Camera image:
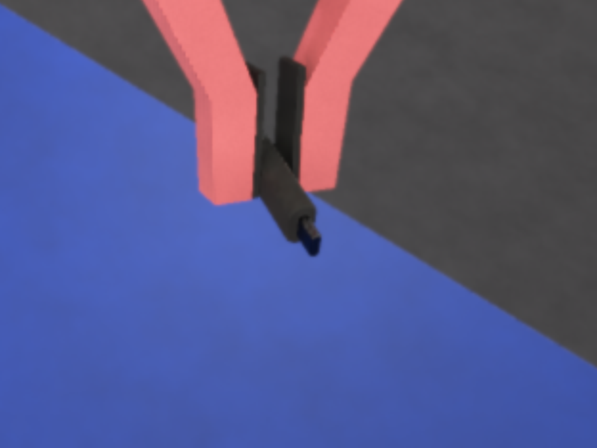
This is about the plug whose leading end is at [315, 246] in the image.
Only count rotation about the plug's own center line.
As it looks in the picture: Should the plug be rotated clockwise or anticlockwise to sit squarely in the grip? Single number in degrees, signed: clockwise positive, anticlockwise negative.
9.8

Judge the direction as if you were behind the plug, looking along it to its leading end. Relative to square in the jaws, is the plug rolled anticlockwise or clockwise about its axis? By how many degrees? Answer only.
9.8 degrees clockwise

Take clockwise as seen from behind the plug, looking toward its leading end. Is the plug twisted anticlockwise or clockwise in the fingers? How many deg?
9.8 degrees clockwise
